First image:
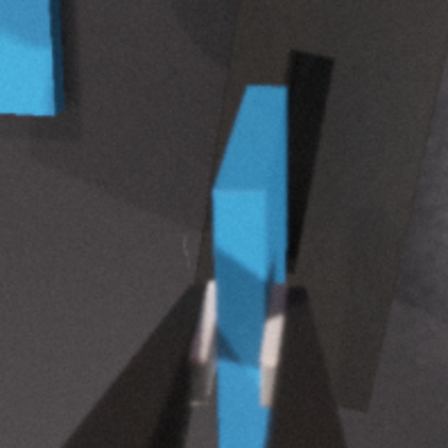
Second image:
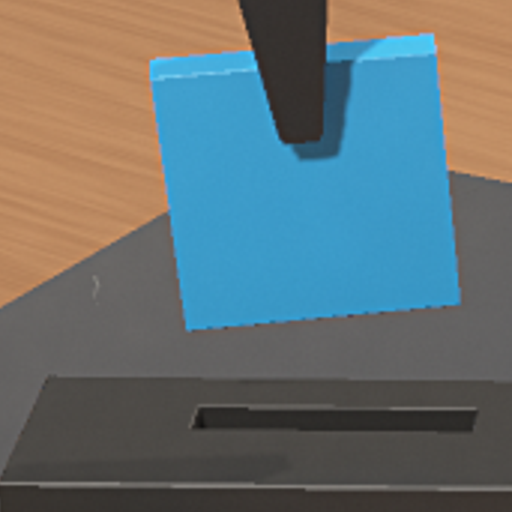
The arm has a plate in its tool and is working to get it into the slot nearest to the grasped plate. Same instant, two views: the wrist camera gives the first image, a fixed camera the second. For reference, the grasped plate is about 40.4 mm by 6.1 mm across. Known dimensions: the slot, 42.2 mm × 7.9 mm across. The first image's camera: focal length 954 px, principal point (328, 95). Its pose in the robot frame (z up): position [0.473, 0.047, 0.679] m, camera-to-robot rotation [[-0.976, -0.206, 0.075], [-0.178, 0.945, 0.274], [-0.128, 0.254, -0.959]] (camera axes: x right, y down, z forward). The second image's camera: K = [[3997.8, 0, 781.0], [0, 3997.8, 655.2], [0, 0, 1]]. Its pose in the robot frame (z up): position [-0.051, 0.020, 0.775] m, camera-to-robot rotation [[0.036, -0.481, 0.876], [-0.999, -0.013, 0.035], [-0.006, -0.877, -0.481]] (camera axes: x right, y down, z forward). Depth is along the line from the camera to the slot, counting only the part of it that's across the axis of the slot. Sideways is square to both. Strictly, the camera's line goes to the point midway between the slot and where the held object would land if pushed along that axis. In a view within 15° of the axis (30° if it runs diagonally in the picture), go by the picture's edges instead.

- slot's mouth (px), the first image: (291, 166)
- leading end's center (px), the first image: (267, 204)
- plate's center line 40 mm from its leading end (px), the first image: (242, 337)
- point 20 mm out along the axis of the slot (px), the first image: (271, 206)
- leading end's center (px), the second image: (323, 308)
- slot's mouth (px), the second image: (334, 418)
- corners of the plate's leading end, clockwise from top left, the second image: (186, 310), (458, 284), (460, 305), (186, 331)
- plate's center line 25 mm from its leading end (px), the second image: (305, 158)
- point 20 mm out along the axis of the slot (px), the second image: (326, 295)
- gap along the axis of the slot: 18 mm
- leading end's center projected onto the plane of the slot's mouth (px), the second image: (330, 415)
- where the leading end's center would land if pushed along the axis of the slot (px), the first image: (285, 168)
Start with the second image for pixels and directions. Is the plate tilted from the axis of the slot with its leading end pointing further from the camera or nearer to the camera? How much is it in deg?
further, 6 deg
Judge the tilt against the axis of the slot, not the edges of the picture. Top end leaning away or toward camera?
toward
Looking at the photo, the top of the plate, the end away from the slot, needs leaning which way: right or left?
right
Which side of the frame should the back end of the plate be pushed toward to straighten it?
Right
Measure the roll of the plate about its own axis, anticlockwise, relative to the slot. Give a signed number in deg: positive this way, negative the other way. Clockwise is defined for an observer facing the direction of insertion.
9
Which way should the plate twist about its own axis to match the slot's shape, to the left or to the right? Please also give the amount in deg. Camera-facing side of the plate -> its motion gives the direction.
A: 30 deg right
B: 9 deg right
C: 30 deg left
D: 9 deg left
D
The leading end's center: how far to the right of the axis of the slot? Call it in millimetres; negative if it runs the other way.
-1
